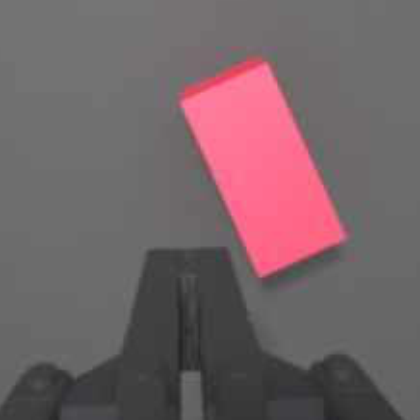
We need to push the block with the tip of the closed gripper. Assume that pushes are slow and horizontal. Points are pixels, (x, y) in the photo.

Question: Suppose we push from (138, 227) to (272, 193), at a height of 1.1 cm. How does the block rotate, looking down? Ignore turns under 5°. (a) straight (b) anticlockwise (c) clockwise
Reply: b

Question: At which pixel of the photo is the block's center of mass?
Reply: (258, 160)

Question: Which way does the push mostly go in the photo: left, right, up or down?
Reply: right
